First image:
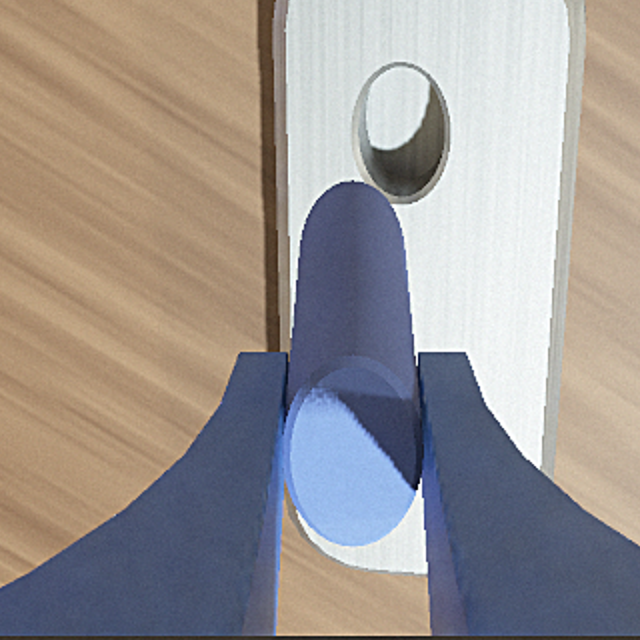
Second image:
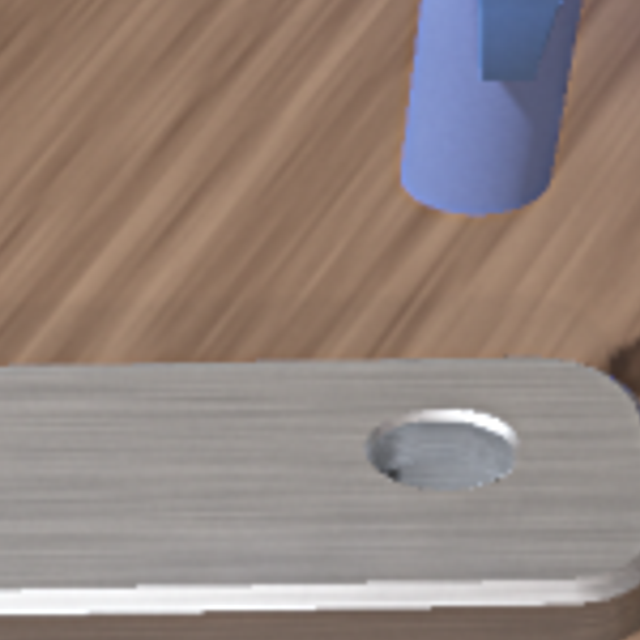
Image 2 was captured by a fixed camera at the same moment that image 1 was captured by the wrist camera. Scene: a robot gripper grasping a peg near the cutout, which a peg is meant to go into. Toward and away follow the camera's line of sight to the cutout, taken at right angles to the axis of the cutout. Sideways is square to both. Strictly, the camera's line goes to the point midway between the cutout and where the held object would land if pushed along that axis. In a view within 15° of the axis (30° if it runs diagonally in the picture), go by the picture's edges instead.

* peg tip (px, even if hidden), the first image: x=352, y=257
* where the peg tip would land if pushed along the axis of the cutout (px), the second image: x=444, y=450
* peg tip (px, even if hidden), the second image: x=475, y=179
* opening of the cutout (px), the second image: x=443, y=449
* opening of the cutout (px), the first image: x=400, y=135
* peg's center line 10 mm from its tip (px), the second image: x=486, y=106
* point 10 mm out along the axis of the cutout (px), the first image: x=388, y=164
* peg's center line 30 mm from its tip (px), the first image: x=353, y=433
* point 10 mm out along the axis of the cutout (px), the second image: x=451, y=376
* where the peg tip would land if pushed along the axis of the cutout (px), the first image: x=401, y=134
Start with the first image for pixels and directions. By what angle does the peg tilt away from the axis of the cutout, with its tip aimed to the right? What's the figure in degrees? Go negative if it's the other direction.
-8
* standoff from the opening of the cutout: 35 mm
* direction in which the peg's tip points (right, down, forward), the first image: [0.00, -0.46, 0.89]
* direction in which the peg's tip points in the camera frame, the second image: [-0.01, 0.56, 0.83]
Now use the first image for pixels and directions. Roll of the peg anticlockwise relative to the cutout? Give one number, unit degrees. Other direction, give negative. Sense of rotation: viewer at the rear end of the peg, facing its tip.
0
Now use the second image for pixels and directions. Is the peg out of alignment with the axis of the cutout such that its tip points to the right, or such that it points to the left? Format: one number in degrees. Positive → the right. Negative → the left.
-1
